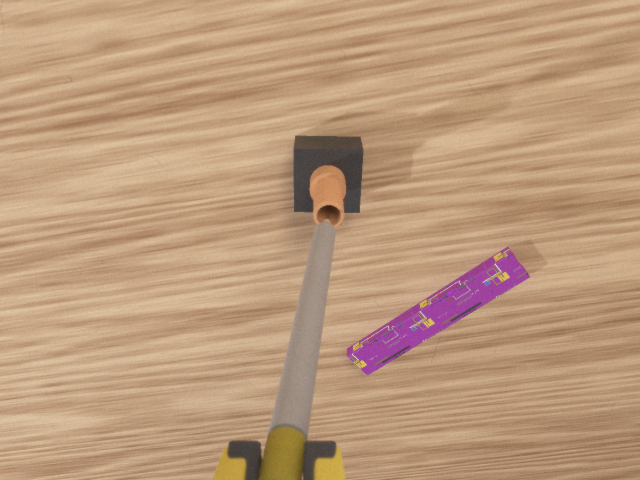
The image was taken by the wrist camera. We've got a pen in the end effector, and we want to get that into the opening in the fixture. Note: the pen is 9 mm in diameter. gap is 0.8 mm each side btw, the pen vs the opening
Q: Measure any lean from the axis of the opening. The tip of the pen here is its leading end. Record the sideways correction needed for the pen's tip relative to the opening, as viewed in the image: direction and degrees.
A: Left, 5°
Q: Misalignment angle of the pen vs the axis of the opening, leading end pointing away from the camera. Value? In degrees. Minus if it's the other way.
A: +2
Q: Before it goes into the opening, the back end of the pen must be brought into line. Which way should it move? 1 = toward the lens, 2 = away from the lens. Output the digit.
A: 2
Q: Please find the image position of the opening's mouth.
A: (328, 215)
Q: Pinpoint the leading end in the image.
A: (327, 218)
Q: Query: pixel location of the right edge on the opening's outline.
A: (340, 215)
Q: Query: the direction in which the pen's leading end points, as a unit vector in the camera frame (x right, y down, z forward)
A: [0.09, -0.44, 0.89]
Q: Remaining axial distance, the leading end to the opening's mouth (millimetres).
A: 2 mm
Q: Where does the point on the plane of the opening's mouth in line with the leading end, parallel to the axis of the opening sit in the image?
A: (327, 216)
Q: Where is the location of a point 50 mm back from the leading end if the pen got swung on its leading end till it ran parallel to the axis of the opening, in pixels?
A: (329, 281)
